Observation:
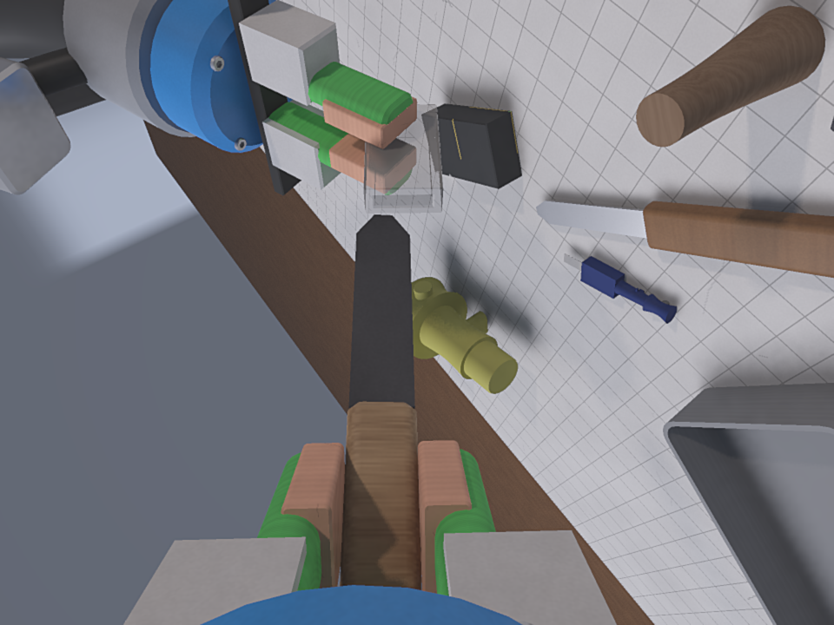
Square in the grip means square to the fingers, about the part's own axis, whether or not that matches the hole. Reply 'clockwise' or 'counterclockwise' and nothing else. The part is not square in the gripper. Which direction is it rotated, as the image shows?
clockwise

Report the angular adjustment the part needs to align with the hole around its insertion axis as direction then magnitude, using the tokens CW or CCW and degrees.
CCW 4.5

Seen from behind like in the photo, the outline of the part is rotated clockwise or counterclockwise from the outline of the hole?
clockwise

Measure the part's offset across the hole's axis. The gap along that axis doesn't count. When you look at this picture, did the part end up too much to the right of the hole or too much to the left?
left

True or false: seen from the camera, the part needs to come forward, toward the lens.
False

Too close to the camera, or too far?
Too close.
